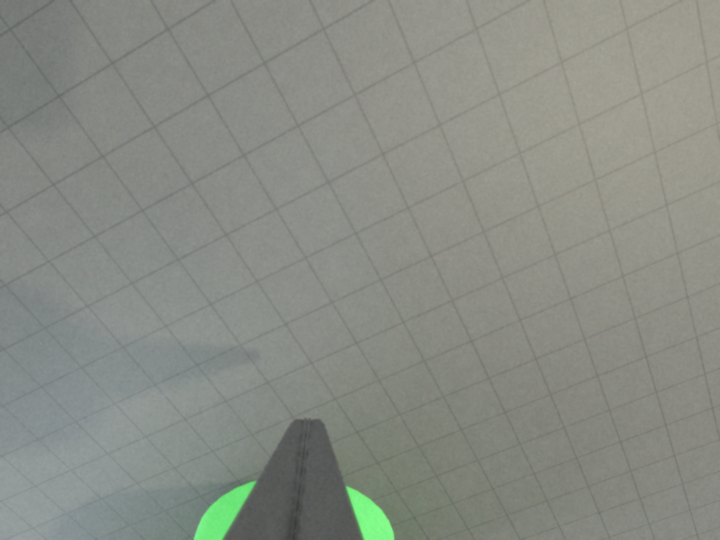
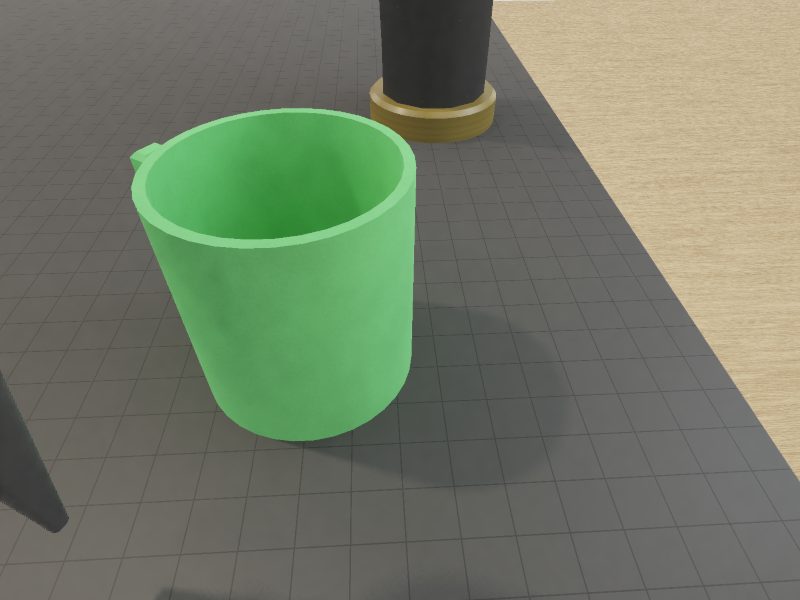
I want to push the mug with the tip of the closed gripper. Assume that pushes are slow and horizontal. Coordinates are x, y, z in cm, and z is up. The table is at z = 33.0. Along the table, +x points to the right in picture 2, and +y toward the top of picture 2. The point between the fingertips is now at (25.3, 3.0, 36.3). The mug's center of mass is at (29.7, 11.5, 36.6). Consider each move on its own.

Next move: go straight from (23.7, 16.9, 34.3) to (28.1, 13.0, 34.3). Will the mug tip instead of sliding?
No

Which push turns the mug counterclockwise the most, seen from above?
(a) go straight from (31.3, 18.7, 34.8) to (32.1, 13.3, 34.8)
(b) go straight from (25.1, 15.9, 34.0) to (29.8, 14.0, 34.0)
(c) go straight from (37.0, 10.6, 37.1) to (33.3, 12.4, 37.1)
(c)
